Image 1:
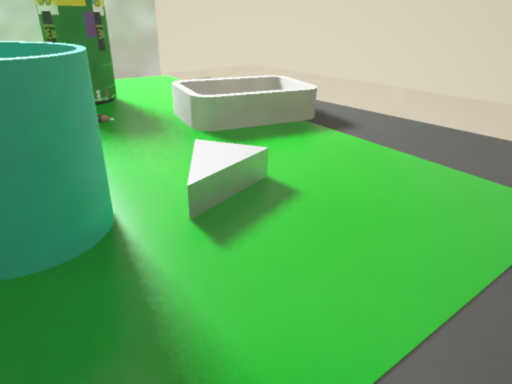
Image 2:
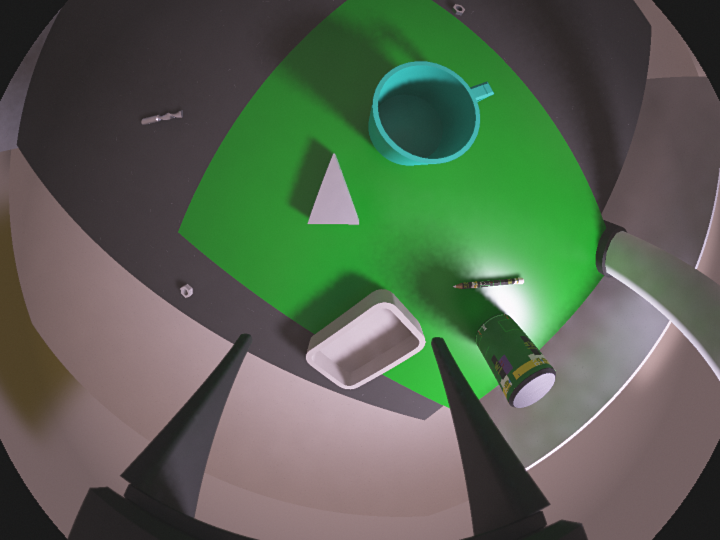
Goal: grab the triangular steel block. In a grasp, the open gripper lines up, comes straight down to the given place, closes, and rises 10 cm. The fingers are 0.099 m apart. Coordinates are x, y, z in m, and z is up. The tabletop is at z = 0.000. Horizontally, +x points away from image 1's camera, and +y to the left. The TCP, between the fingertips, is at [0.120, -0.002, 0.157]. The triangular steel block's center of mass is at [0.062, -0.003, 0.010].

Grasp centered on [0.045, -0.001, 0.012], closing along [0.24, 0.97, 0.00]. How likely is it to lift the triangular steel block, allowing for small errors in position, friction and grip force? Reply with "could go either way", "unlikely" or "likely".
likely
